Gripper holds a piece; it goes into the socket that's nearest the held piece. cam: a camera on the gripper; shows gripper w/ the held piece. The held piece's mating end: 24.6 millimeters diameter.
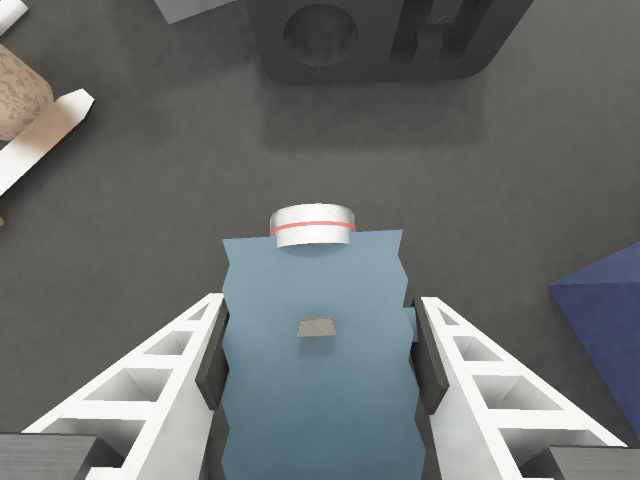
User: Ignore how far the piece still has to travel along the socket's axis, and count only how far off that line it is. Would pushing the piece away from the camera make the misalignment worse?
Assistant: No
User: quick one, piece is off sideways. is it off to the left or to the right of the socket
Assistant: to the left
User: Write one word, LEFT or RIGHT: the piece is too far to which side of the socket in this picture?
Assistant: LEFT
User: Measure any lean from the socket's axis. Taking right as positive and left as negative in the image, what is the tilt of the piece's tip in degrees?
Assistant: -2°
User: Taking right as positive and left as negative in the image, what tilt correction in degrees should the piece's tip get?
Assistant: 2°
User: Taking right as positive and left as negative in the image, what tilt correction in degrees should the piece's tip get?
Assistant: 2°
